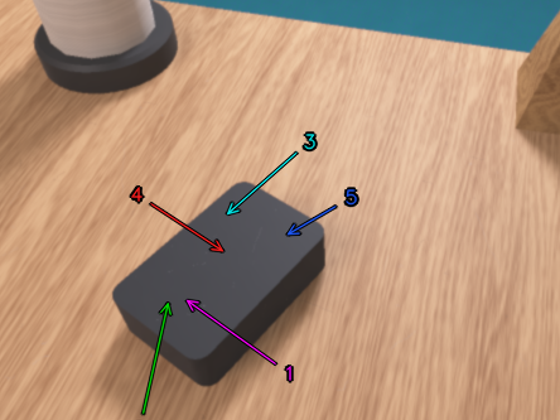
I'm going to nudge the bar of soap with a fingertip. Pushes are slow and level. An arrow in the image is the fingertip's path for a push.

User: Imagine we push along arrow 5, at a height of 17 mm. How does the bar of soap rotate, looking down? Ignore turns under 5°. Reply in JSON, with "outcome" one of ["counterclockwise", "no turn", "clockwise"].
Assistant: {"outcome": "no turn"}

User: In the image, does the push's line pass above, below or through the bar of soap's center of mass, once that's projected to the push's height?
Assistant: Through it
